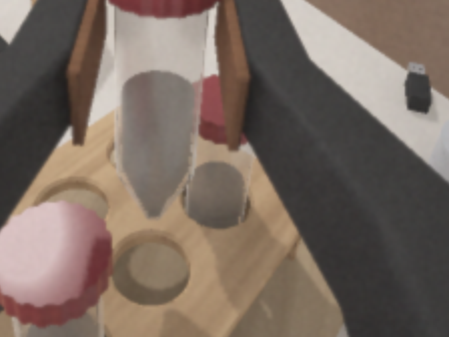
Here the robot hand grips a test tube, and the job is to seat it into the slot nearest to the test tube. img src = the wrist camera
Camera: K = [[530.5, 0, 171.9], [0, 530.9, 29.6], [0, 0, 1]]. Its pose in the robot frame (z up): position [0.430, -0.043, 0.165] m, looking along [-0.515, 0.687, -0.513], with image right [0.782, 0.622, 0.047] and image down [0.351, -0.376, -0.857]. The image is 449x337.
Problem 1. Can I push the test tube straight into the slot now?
Yes. It's lined up and straight, so guide it straight in.
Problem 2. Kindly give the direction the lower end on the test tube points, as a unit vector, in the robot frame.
[0.00, 0.00, -1.00]
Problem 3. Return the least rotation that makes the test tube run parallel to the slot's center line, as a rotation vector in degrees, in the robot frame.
[0, 0, 0]
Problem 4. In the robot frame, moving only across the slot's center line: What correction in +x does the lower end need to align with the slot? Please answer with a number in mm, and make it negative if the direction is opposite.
+0.5
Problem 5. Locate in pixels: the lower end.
[153, 213]
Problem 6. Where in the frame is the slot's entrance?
[151, 265]
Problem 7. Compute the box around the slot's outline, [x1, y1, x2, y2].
[111, 232, 190, 303]
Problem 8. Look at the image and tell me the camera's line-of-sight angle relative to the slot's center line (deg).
35.2°
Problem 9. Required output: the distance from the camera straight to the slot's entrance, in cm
16.9 cm
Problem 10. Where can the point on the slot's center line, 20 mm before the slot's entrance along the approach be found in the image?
[153, 219]
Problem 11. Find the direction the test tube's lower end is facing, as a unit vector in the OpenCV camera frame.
[-0.05, 0.86, 0.51]
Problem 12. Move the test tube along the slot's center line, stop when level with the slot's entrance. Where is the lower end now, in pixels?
[151, 262]
